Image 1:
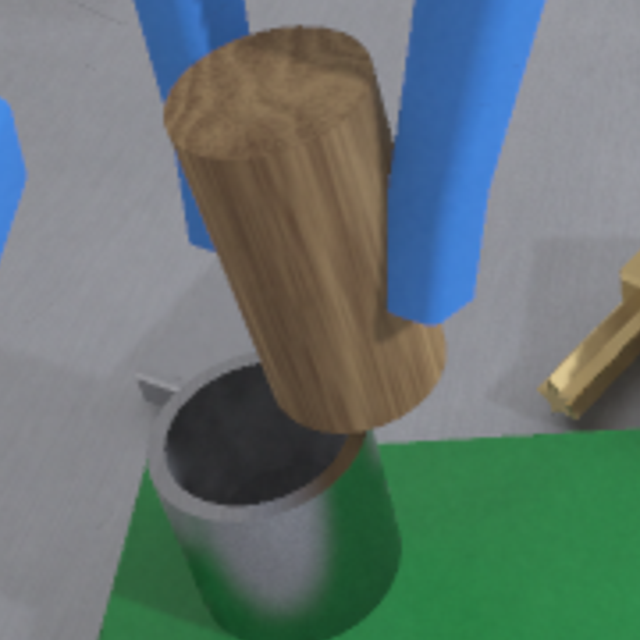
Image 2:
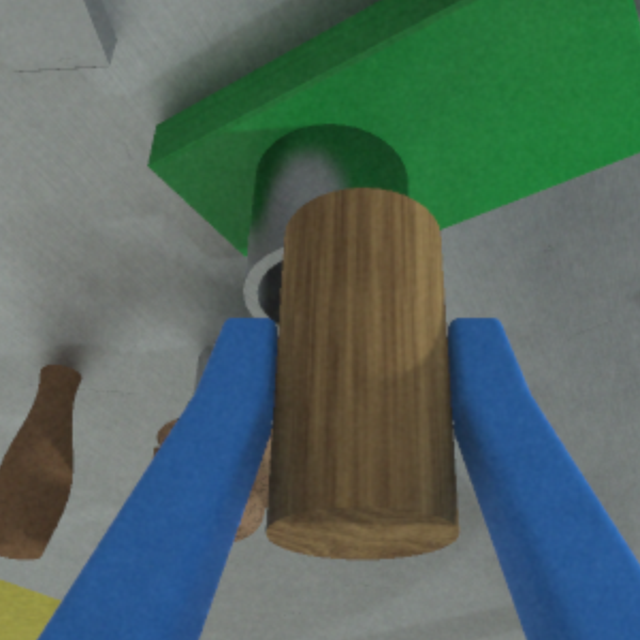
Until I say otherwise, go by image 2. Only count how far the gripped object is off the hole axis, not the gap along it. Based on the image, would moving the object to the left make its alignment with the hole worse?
No

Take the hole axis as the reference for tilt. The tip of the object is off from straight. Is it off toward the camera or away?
toward

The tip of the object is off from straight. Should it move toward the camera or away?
away

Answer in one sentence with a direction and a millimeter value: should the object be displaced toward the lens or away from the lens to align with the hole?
It should be displaced 16.9 mm away from the lens.
